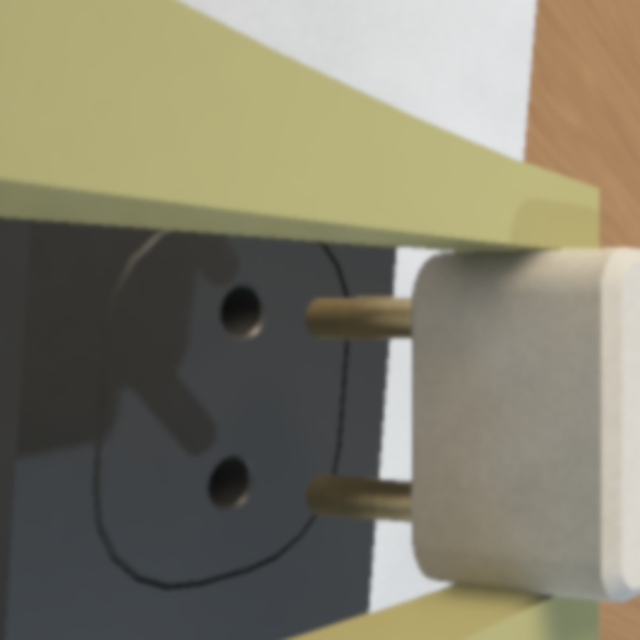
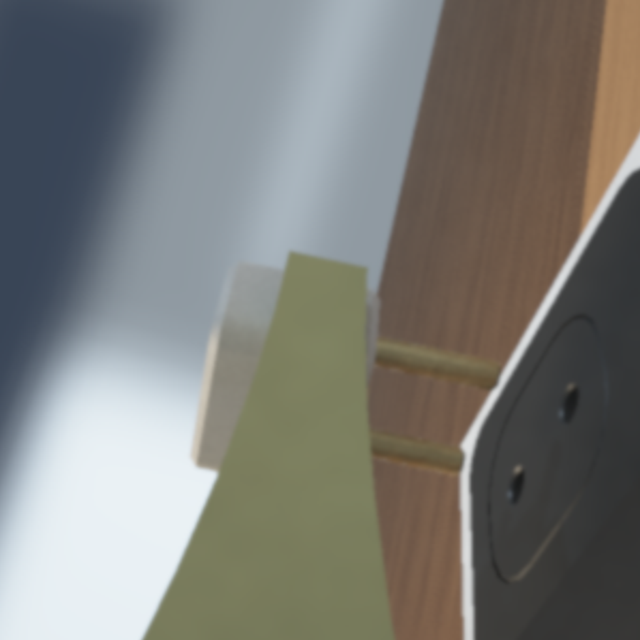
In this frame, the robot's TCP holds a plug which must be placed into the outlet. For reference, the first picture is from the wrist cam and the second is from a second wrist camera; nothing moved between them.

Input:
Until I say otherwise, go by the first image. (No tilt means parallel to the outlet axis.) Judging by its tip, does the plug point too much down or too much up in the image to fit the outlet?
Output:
down

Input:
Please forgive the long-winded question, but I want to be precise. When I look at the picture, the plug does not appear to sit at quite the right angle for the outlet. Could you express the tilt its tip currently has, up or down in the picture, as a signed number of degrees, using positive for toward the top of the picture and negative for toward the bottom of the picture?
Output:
-6°

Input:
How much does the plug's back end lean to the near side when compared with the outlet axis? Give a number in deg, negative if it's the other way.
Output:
2

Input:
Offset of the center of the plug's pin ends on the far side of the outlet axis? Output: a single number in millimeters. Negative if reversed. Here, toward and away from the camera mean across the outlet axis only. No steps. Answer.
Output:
1

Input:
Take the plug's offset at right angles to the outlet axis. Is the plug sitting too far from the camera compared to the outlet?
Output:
Yes
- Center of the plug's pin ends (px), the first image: (317, 406)
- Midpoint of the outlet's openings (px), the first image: (237, 397)
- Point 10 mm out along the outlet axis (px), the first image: (308, 409)
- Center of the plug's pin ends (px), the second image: (479, 421)
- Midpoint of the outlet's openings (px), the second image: (541, 446)
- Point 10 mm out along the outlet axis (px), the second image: (478, 427)
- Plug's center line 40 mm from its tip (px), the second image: (220, 366)
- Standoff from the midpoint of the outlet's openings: 10 mm
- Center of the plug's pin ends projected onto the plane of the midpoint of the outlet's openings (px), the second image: (540, 439)
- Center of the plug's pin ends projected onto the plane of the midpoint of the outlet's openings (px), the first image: (249, 394)

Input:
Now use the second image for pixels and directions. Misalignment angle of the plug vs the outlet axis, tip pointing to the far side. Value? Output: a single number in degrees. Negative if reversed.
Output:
-3

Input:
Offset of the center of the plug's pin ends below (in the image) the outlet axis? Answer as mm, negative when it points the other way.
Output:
-1
